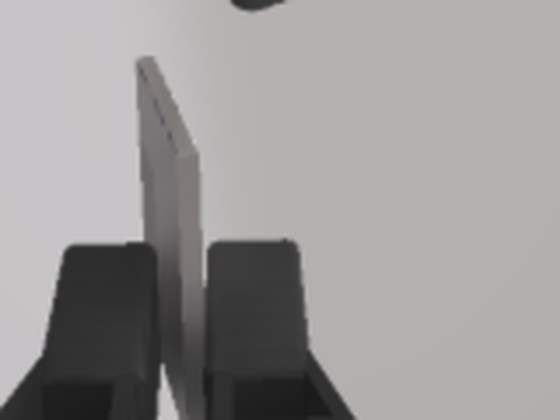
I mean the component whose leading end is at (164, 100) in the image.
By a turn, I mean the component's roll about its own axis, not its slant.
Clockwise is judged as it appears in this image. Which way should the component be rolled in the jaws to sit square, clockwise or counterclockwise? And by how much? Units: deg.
12° clockwise
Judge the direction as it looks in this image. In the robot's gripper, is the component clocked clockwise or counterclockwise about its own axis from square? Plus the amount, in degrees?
12° counterclockwise
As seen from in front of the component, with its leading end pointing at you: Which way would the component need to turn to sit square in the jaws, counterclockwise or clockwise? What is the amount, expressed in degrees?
12° clockwise
